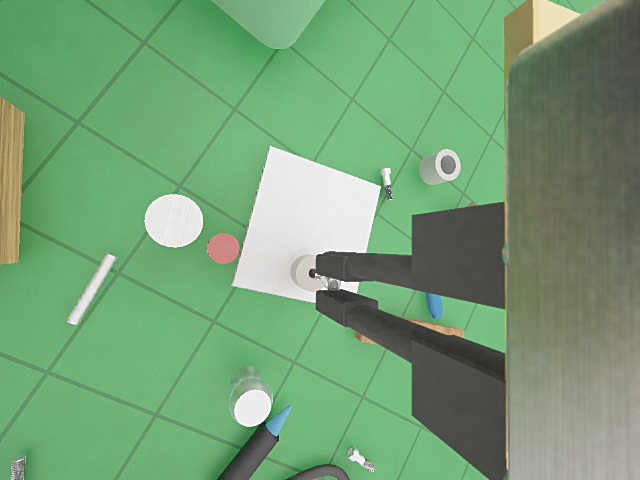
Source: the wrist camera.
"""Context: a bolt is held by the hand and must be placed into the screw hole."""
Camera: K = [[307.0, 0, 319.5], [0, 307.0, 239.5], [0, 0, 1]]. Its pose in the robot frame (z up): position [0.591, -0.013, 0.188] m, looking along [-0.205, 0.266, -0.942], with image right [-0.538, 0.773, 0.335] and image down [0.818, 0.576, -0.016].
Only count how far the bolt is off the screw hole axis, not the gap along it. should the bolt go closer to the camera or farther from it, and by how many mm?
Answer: farther from the camera, 1.1 mm

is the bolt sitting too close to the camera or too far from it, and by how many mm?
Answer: too close to the camera, 1.1 mm

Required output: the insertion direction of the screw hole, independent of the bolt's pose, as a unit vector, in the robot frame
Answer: [0.00, 0.00, -1.00]

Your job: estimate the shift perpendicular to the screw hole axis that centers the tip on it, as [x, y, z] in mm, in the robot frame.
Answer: [-0.7, 0.9, 0.0]

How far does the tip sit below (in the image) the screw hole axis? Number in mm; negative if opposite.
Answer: 0.4

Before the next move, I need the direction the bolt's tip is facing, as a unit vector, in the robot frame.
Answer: [-0.08, -0.05, -1.00]
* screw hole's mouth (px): [313, 273]
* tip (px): [318, 275]
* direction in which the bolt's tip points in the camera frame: [-0.33, -0.07, 0.94]
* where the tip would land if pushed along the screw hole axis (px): [311, 273]
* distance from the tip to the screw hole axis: 1.2 mm
